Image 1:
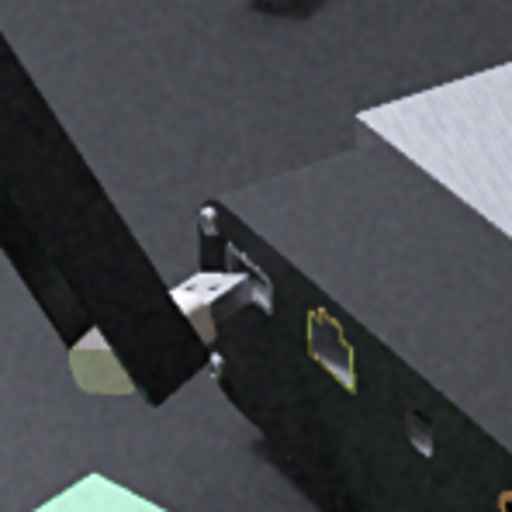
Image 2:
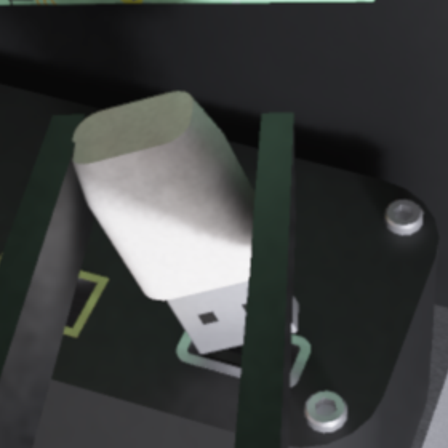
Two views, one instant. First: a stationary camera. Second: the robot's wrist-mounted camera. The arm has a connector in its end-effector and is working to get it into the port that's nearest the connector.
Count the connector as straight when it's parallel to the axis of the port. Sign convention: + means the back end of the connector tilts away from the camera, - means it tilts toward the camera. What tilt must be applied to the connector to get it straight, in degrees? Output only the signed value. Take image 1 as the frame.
+17

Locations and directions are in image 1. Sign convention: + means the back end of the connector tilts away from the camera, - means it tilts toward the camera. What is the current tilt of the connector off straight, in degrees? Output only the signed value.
-17

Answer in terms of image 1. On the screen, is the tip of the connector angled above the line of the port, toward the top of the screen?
Yes

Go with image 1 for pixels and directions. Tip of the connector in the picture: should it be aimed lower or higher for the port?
lower

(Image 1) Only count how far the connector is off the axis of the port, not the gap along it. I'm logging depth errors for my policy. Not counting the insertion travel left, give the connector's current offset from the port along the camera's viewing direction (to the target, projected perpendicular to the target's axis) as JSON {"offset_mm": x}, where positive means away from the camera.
{"offset_mm": 0.9}

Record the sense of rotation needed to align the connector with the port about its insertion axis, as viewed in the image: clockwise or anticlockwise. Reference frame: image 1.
clockwise

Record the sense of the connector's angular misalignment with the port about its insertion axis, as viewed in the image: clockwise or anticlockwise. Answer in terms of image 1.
anticlockwise

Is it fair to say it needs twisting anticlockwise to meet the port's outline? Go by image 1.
No
